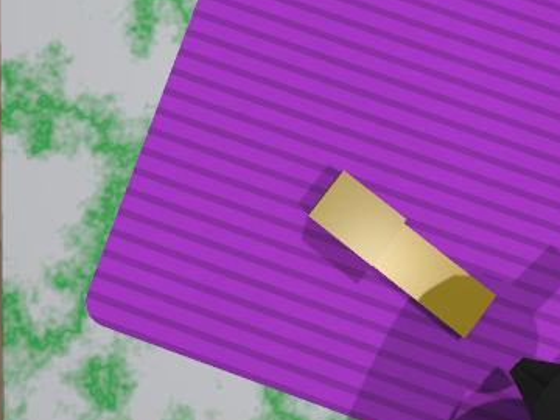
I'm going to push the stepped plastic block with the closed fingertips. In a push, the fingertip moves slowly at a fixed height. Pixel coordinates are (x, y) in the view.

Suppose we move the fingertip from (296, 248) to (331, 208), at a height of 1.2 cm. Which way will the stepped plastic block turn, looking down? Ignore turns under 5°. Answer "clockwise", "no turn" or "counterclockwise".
clockwise
